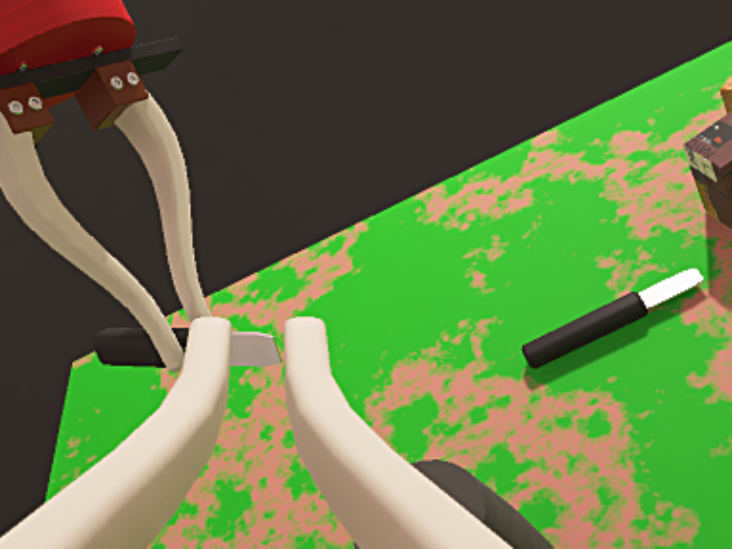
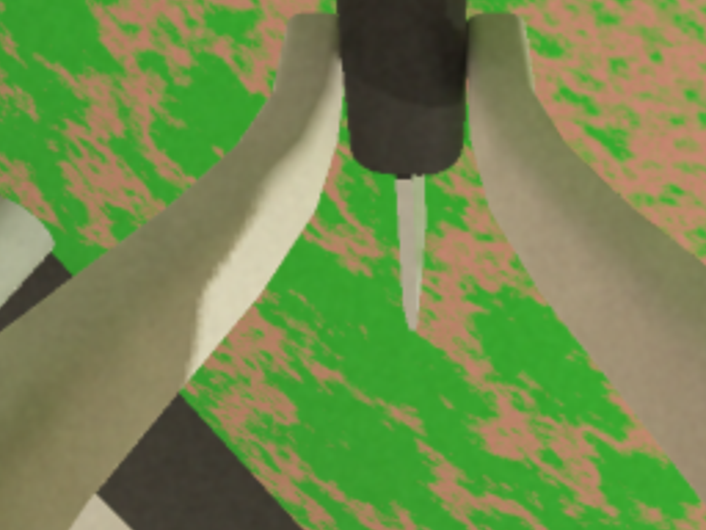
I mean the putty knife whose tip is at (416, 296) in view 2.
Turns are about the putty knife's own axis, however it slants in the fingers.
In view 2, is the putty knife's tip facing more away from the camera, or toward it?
away
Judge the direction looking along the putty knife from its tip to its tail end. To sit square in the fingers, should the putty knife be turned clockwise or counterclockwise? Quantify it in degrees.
5° clockwise
